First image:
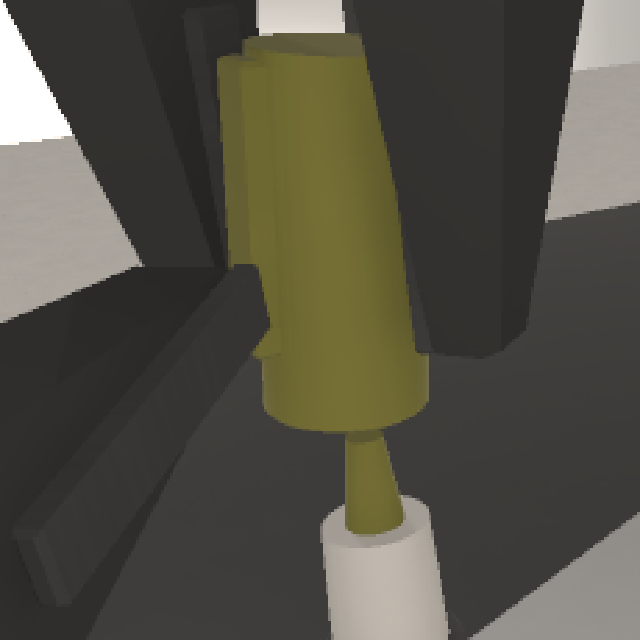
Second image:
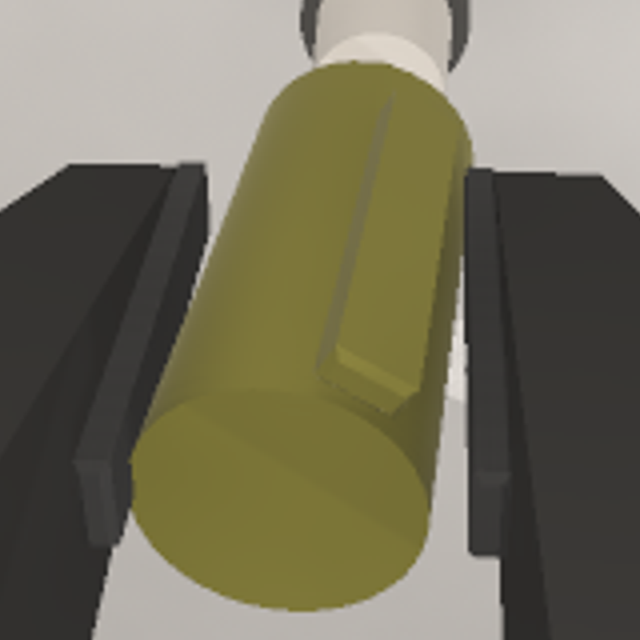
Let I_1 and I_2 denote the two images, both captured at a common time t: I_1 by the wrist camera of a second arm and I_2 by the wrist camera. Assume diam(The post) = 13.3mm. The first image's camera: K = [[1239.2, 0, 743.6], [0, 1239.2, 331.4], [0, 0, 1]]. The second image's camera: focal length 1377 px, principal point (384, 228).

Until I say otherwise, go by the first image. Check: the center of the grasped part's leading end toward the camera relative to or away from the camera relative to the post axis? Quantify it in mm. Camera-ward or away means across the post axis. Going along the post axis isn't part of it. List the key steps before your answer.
The first image: leading end at (347, 401), post at (363, 435)
The second image: leading end at (365, 156), post at (371, 152)
Let g be the gap along the axis, d the offset away from the first image's camera, and s the offset to the right in the first image
s ≈ -1.2 mm
In the first image it looks 3.9 mm out along the axis: 0.91 g + 0.42 d = 3.9
In the second image it looks -0.5 mm across the axis (right is positive): 0.63 d - 0.77 s = -0.5
Solving: g = 5.3 mm, d = -2.3 mm
So: 2.3 mm toward
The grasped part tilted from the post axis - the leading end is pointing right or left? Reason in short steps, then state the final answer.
Leading end at (347, 401)
30 mm back along its center line: (338, 123)
If it were straight, that would be at (308, 124)
The difference has a component of 30.2 px right
At about 10.58 px/mm, that's 30.2 / 10.58 = 2.9 mm
Its tail end leans asin(2.9 / 30) = 6° that way, so its leading end points left
So: left
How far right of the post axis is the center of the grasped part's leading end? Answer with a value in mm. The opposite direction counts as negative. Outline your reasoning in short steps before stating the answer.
Leading end at (347, 401), post at (363, 435)
Gap along the axis ≈ 5.3 mm
Pushed straight on, it lands at (353, 445)
Its miss has a component of 11.0 px left
Scale that way ≈ 9.53 px/mm
Offset = 11.0 / 9.53 = 1.2 mm
So: -1.2
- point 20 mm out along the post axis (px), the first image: (340, 264)
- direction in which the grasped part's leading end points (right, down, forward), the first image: [-0.08, 0.94, 0.33]
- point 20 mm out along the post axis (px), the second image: (358, 286)
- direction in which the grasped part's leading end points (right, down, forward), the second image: [0.12, -0.55, 0.83]
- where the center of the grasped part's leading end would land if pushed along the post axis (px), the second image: (368, 126)
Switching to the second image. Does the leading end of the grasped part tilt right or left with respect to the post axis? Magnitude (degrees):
4° right
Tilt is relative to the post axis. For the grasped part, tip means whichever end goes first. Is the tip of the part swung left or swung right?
It's swung right.
